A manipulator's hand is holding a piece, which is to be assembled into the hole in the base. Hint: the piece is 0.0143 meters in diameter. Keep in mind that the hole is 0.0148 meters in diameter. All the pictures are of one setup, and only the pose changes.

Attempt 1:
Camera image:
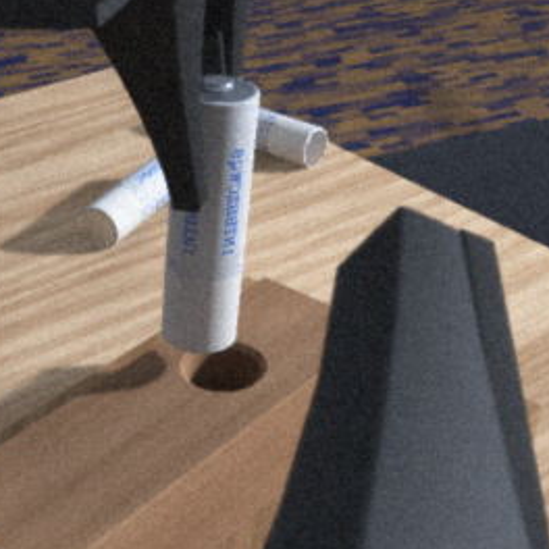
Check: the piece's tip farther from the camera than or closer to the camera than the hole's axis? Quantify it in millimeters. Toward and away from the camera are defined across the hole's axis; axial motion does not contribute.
2 mm farther

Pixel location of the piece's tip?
[198, 334]

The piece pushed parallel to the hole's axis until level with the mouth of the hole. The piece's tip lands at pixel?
[198, 360]

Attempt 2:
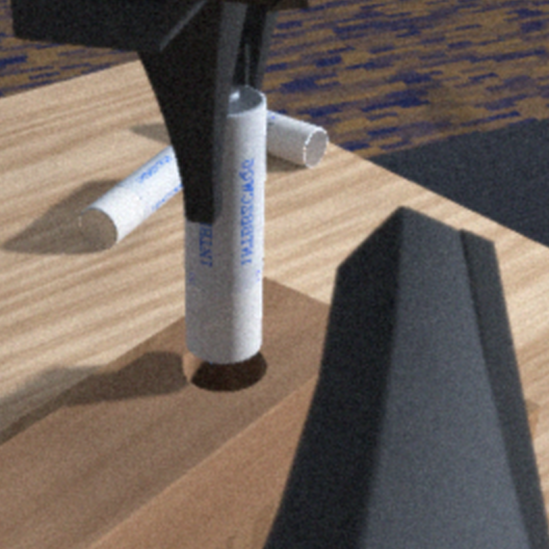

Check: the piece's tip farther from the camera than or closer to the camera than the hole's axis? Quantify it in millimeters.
0 mm

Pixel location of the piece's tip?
[223, 343]

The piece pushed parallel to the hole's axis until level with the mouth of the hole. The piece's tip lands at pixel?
[223, 365]

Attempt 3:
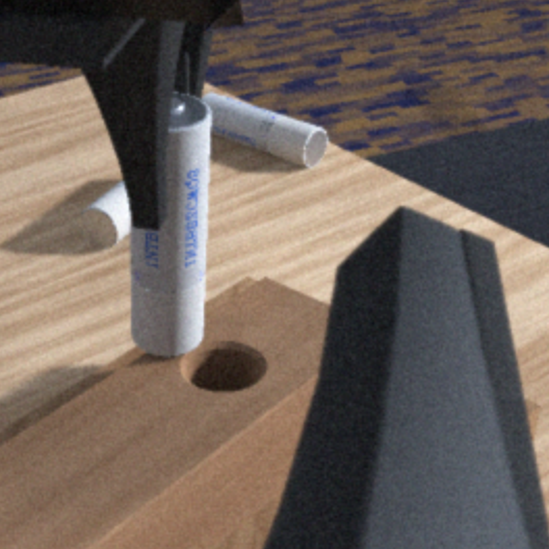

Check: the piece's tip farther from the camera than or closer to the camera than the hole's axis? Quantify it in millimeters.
9 mm farther

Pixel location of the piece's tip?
[167, 334]

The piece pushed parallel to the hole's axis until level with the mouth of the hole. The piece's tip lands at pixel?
[167, 340]

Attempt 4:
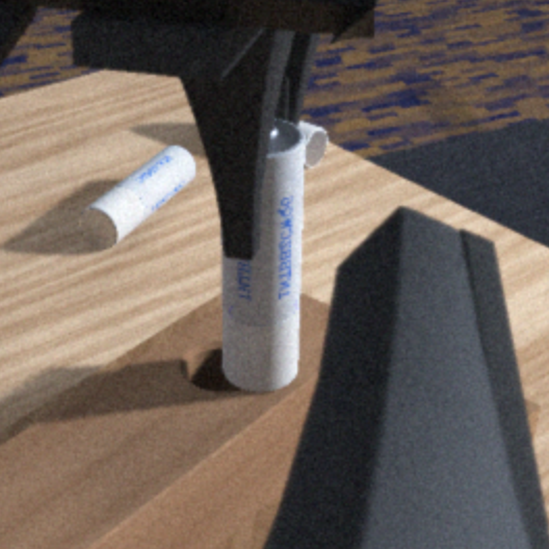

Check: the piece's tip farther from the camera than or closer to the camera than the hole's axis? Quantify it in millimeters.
2 mm closer

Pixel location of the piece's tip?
[260, 369]

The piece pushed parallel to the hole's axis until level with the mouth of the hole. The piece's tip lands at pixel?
[260, 371]
